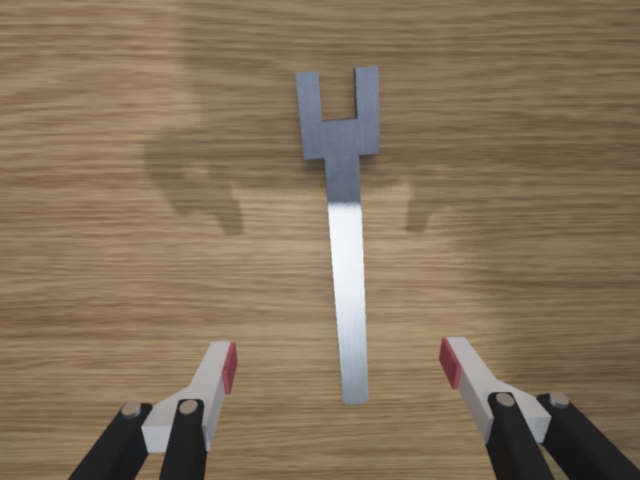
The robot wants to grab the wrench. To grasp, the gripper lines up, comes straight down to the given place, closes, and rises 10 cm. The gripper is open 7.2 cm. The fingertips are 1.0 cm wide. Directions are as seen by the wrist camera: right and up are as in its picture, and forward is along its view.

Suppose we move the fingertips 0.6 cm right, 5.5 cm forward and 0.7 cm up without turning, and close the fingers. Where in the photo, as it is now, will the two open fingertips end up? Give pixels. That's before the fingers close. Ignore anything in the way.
[274, 304] and [417, 301]

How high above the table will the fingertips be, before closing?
0.5 cm

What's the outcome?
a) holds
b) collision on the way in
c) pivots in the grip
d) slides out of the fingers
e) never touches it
a
